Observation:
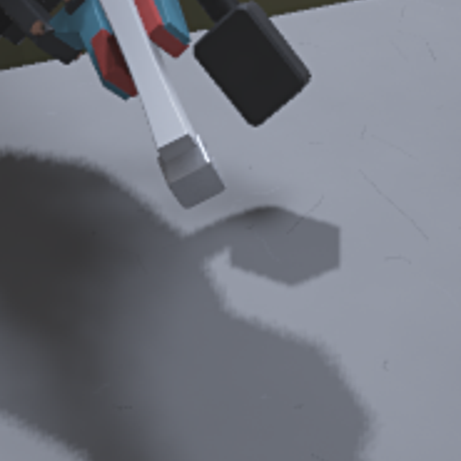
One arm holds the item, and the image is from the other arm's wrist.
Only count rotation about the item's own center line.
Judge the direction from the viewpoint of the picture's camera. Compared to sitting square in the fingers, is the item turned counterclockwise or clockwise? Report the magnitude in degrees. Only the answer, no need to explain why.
19.8° clockwise
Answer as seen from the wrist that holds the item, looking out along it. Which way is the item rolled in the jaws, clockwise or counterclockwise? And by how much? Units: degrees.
19.8° counterclockwise
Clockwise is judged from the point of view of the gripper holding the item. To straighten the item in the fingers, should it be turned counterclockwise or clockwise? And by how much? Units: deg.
19.8° clockwise
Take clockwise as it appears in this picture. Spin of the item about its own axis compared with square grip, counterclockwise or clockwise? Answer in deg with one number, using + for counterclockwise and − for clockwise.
-19.8
